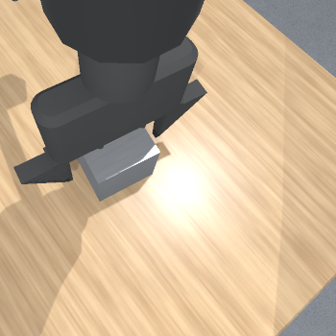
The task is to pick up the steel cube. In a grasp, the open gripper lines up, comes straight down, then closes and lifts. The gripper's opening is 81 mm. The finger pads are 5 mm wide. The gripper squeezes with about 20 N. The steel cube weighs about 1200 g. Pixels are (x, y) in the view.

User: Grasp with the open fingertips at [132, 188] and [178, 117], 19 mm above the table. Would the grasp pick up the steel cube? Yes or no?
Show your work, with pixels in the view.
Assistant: Way in: clear.
The fingers overlap it by 35 mm from their tips.
They meet a corner or a slope.
That's too steep for friction to hold.
Answer: No
